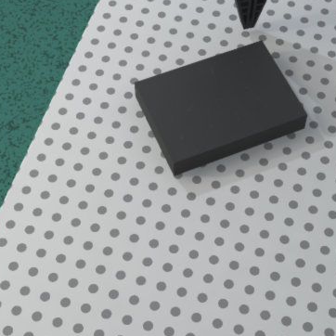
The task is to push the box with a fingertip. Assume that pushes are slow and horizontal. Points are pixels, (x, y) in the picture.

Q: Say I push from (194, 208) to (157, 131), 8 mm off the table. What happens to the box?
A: It slides, and turns clockwise by about 30° (seen from above).
